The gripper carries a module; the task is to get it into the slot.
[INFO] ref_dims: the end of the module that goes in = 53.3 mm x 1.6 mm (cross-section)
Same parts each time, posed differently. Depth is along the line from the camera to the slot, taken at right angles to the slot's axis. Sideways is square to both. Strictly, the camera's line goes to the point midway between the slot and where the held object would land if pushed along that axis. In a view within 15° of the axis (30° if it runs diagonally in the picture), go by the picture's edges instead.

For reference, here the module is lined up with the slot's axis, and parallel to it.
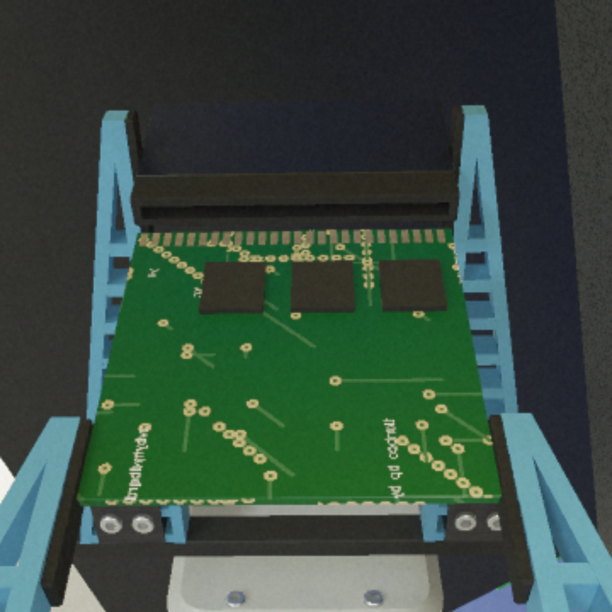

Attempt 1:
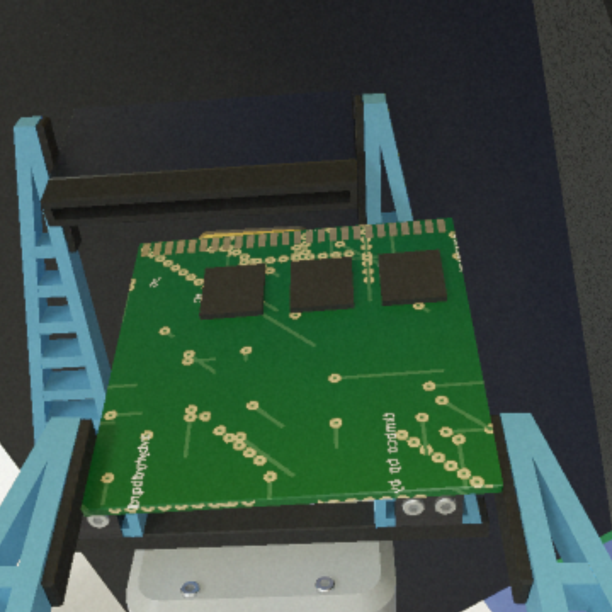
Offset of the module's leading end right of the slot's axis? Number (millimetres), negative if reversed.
+16.9
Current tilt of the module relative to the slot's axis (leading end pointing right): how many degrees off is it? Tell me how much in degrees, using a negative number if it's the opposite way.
0.0
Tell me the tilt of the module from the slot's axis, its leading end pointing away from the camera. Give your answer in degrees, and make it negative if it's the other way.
0.0
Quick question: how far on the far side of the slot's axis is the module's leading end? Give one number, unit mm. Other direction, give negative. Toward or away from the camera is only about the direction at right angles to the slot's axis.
-3.8
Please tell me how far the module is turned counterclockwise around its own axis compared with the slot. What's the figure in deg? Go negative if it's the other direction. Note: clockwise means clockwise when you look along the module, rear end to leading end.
+1.7
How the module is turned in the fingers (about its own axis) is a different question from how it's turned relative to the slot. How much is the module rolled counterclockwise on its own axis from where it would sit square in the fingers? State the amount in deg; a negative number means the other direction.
+4.7
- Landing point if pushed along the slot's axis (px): [294, 197]

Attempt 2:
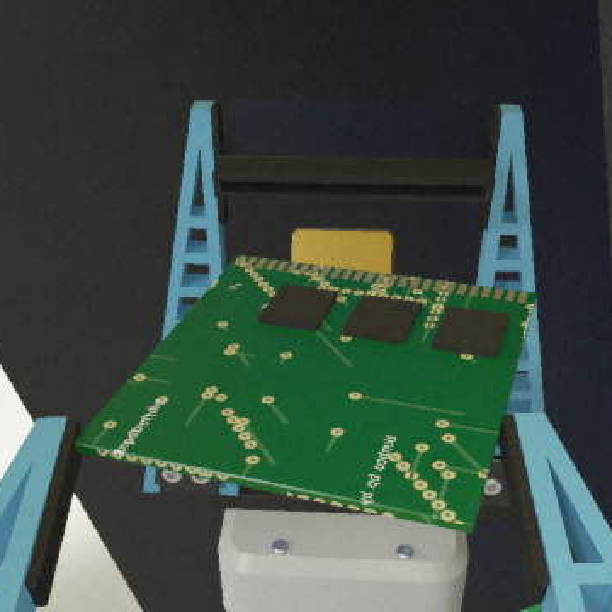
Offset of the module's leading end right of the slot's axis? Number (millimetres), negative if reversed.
+5.8
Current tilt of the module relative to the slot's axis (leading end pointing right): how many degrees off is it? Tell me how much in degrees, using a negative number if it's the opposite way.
+15.2
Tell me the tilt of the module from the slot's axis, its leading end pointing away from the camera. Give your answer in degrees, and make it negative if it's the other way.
+7.9
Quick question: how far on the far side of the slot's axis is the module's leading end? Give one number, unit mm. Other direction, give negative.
-3.6
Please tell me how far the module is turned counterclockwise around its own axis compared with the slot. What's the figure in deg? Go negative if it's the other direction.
+2.6
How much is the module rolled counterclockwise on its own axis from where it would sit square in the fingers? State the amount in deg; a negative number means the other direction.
+1.0
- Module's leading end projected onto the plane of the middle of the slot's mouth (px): [381, 173]

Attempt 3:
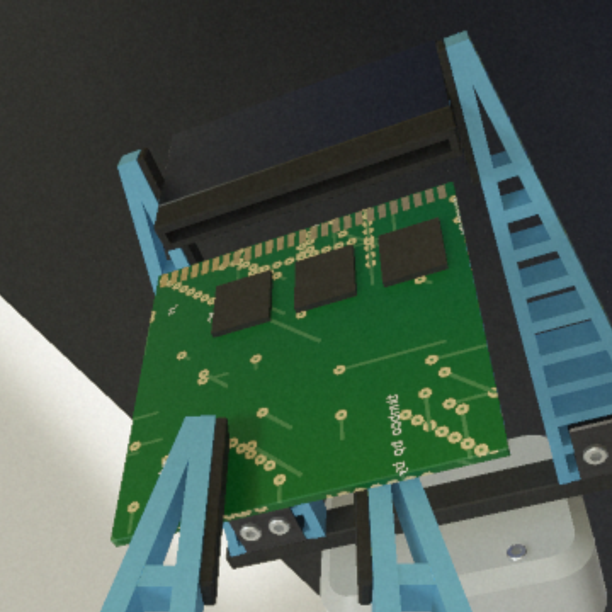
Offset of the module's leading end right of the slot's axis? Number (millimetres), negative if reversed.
-0.3
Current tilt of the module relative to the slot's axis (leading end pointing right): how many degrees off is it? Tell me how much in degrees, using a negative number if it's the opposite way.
-0.1
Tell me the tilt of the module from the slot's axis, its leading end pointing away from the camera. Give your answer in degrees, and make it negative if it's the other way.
0.0
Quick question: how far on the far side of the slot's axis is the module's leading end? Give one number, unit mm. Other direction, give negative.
+0.2
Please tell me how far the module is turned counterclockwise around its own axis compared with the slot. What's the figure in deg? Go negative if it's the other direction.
0.0
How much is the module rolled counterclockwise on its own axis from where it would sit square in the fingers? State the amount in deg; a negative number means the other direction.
+19.8
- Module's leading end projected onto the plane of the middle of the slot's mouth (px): [300, 194]

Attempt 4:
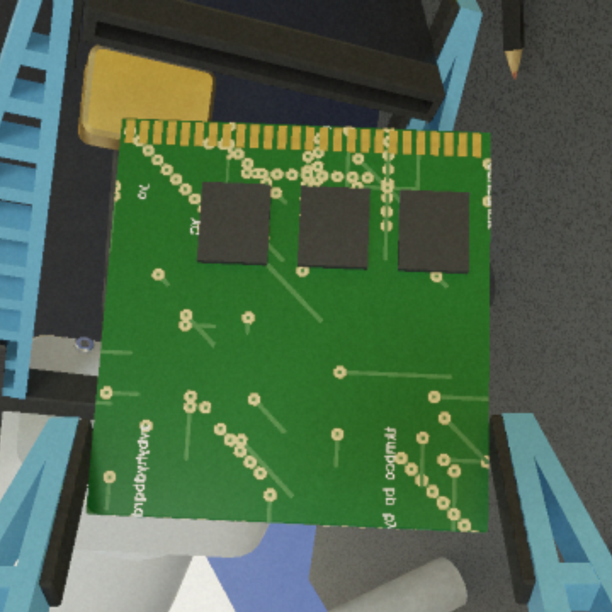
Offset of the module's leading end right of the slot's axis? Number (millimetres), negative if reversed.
+3.8
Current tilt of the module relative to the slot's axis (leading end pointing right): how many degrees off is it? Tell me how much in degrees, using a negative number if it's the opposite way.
+8.9
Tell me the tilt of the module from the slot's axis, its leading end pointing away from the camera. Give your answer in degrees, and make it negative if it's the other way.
-19.6
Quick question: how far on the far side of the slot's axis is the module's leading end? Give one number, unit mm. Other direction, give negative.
-0.9
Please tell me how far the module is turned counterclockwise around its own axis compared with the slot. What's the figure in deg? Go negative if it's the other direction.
+19.5
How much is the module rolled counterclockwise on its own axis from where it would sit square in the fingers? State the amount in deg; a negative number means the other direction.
-0.9
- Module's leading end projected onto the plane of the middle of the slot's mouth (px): [297, 62]

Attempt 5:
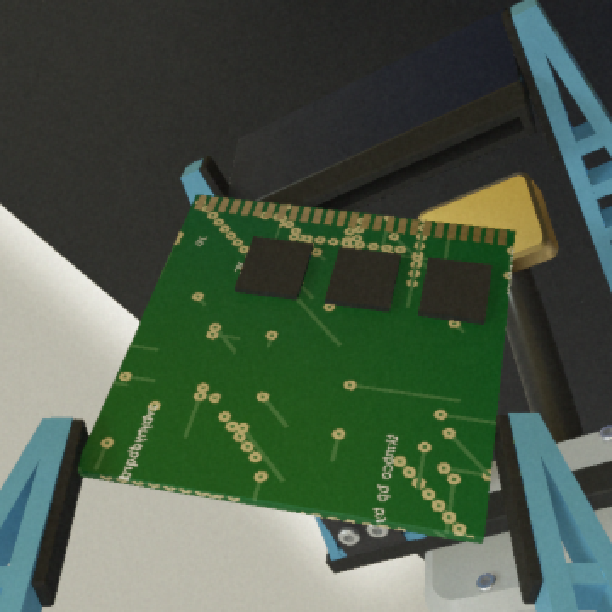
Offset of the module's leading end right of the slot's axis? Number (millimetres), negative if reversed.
-2.4
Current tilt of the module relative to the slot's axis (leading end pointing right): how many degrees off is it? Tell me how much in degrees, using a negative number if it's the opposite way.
+8.8
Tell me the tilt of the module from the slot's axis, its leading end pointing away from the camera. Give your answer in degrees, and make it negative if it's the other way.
-4.3
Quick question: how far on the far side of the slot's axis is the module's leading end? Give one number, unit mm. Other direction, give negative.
+0.2
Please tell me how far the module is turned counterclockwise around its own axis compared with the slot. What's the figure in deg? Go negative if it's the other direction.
-28.0
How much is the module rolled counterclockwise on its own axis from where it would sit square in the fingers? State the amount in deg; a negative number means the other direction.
+0.6
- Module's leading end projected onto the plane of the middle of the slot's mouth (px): [352, 191]

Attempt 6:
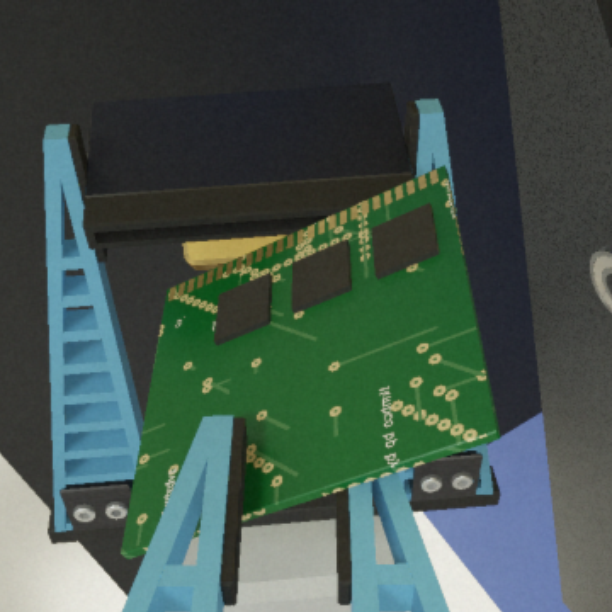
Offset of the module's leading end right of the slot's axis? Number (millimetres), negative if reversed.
+7.7
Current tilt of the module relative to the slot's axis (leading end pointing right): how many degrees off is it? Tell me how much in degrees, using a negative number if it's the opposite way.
+5.0
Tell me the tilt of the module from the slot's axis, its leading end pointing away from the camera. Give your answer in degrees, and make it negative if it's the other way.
+8.4
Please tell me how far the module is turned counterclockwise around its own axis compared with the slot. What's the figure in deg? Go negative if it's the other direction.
+27.1
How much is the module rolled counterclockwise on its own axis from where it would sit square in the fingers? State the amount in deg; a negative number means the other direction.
+27.1
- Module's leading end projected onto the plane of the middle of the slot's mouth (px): [297, 222]

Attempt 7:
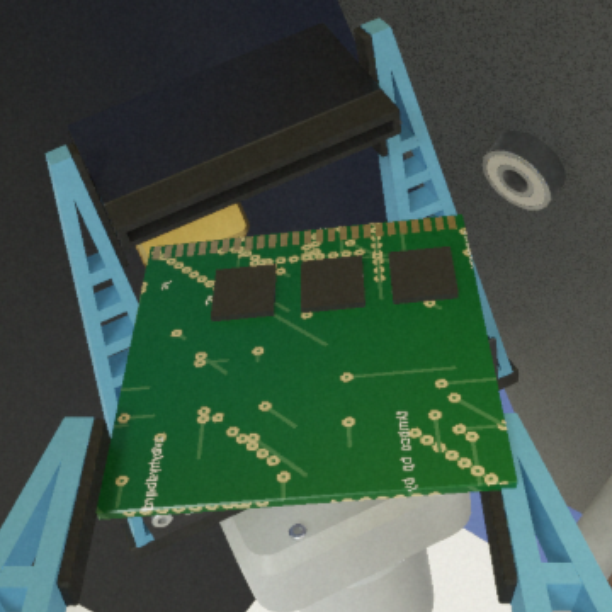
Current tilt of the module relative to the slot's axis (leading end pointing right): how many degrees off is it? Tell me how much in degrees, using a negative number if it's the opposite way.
+19.2
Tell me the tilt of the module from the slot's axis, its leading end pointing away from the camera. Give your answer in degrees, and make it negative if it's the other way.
+16.5
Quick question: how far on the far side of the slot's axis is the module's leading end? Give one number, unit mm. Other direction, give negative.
-2.8
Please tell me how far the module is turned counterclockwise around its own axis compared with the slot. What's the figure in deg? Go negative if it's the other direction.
-2.9
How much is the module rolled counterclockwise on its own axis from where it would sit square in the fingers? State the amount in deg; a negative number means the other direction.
+6.2
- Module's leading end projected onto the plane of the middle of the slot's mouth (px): [260, 168]
